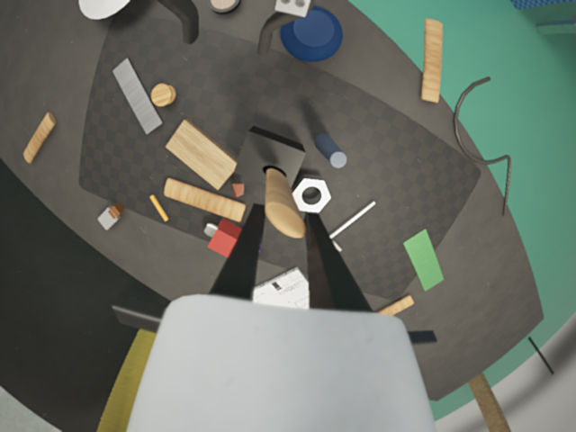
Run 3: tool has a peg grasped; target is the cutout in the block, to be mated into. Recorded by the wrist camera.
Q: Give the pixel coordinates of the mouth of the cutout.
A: (274, 172)
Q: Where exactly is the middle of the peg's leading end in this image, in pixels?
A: (277, 179)
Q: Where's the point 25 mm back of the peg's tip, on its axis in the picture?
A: (279, 185)
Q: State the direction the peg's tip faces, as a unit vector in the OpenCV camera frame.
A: [-0.07, -0.33, 0.94]
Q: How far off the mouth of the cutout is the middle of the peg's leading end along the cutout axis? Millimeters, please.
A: Can't tell exactly from this far: probably 24 to 50 mm. A closer look would settle it.
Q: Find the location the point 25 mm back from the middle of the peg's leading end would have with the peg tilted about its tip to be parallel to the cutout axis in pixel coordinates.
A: (277, 188)
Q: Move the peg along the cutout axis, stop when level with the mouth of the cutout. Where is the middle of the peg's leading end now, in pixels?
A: (278, 170)
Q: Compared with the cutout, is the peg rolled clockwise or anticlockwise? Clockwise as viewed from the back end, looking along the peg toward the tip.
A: clockwise
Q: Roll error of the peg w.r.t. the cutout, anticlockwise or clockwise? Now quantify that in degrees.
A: 21° clockwise
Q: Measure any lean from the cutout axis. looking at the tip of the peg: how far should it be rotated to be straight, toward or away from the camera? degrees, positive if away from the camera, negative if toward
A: -7°
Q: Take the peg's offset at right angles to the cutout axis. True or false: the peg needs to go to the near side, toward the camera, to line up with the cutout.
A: False
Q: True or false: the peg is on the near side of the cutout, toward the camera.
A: True
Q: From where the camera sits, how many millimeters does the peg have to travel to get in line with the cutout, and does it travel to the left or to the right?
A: 3.7 mm, to the left
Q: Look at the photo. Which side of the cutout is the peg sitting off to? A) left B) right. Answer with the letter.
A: B
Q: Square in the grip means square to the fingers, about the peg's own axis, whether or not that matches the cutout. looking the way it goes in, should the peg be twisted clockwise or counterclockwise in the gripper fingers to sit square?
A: counterclockwise
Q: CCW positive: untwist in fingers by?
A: +32°
